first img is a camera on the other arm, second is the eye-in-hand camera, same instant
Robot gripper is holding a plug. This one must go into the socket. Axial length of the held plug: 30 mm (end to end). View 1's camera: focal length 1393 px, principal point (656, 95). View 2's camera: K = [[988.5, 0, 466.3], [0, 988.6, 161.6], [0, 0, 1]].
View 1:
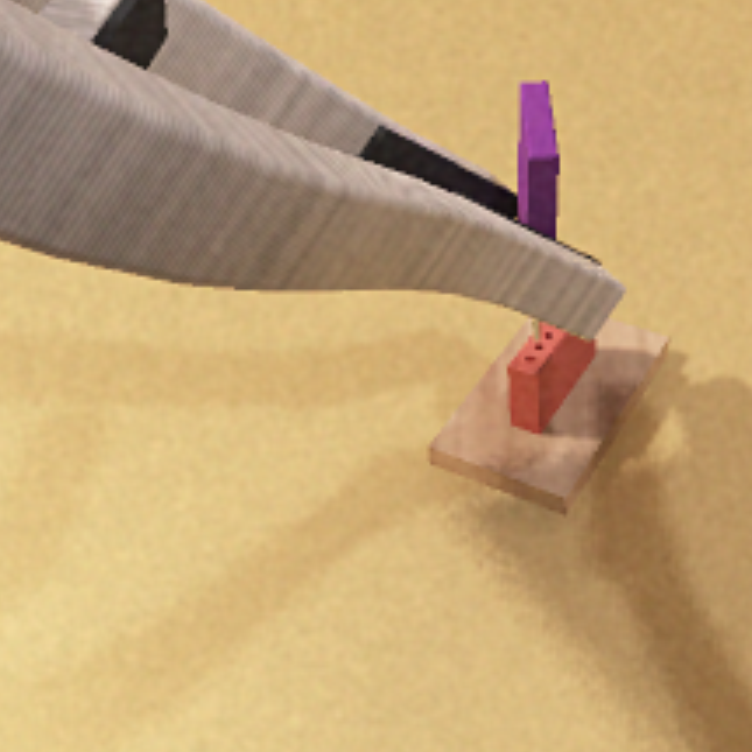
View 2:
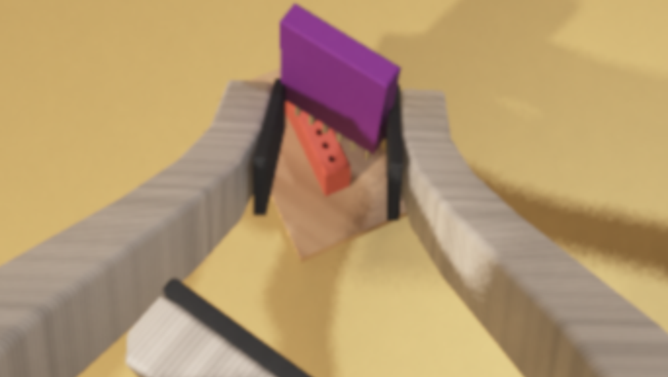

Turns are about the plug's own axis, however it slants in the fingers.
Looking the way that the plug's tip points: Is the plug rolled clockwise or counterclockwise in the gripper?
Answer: Clockwise
